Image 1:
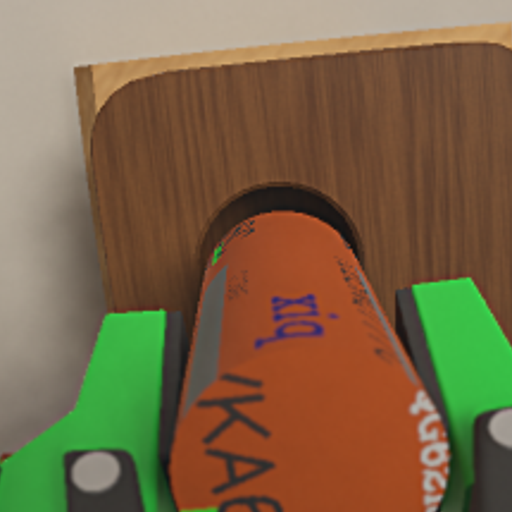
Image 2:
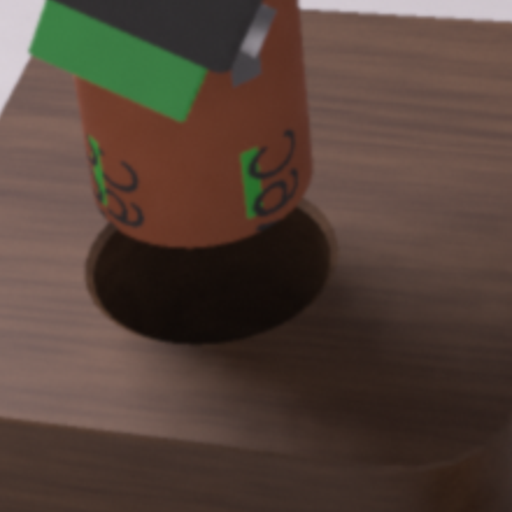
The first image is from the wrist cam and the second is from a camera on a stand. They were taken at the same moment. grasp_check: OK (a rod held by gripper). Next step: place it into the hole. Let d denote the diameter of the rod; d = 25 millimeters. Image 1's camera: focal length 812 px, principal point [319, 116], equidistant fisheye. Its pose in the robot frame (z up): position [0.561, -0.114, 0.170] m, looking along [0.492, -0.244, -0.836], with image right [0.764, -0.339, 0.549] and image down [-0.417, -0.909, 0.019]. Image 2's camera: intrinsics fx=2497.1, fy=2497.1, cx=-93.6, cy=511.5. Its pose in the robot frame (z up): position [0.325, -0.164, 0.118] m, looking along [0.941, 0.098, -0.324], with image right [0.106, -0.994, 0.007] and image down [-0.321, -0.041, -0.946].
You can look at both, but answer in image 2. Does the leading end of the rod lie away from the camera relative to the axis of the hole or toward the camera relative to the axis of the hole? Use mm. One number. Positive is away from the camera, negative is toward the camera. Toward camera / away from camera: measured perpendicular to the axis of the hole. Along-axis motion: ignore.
-0.1
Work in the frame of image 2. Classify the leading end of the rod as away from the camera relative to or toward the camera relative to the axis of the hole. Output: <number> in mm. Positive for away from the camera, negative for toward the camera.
-0.1
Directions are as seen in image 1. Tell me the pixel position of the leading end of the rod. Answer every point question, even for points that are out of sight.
[282, 289]
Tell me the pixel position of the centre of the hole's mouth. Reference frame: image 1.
[279, 266]
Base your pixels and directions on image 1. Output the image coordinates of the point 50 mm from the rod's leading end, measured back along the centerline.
[304, 432]
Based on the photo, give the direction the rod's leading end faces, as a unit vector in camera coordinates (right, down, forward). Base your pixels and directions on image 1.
[-0.09, -0.08, 0.99]
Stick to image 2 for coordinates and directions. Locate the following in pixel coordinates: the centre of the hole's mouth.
[210, 259]
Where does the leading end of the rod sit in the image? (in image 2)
[202, 175]
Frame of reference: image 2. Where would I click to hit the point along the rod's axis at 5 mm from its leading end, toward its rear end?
[197, 140]
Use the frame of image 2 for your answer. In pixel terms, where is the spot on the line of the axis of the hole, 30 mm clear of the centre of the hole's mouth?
[183, 49]
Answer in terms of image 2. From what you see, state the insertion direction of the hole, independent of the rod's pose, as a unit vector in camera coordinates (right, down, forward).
[0.18, 0.69, 0.70]
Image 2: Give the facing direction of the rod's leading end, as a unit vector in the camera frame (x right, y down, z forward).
[0.18, 0.69, 0.70]
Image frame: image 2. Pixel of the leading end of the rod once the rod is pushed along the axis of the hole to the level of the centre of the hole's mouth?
[212, 259]
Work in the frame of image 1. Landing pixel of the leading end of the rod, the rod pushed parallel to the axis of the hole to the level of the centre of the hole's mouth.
[279, 268]
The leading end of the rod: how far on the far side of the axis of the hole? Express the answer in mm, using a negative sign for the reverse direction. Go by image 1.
0.3
